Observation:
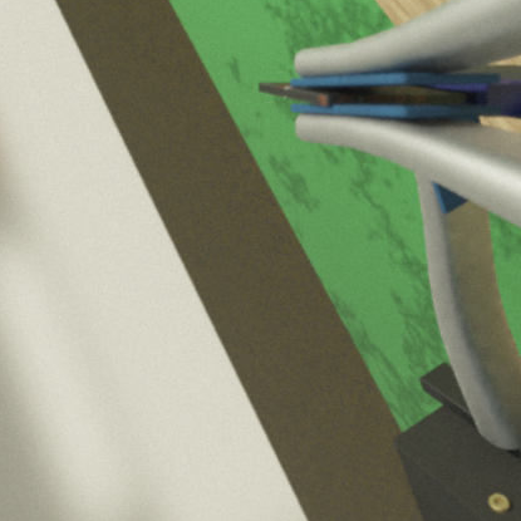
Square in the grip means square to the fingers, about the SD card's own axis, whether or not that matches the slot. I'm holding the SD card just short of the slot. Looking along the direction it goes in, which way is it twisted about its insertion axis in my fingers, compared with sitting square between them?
Clockwise
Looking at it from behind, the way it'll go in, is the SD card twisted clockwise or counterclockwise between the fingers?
clockwise
